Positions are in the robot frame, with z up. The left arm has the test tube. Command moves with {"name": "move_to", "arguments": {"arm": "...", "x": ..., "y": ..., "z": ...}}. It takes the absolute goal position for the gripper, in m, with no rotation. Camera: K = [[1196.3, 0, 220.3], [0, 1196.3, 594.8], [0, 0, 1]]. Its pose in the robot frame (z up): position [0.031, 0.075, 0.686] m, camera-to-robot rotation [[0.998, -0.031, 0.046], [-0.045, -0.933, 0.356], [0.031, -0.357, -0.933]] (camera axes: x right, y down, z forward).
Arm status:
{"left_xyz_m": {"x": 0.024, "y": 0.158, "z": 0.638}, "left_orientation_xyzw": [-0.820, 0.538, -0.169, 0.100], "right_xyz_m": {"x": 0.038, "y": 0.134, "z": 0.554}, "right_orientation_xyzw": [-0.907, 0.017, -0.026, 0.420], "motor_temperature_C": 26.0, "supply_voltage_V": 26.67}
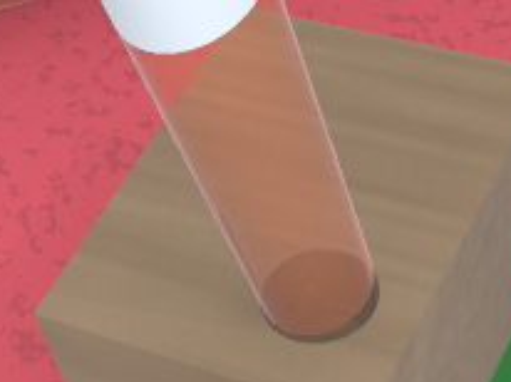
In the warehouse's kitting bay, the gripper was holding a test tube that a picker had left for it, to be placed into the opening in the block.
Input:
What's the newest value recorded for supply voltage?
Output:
26.67 V
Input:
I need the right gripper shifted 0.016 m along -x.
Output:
{"name": "move_to", "arguments": {"arm": "right", "x": 0.022, "y": 0.134, "z": 0.554}}
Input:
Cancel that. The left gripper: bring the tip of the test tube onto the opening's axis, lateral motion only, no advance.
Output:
{"name": "move_to", "arguments": {"arm": "left", "x": 0.024, "y": 0.158, "z": 0.638}}
